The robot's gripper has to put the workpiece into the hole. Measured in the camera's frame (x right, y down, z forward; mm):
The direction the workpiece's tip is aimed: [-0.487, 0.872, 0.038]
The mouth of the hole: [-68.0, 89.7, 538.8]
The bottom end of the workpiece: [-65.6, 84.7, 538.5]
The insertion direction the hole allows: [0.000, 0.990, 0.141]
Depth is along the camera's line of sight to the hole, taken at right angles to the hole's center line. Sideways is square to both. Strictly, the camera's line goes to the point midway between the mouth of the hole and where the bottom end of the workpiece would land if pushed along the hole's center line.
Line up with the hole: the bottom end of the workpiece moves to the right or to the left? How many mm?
2 mm left
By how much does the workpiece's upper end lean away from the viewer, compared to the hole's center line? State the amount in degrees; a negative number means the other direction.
1
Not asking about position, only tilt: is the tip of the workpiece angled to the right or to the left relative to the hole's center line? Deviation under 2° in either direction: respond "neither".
left
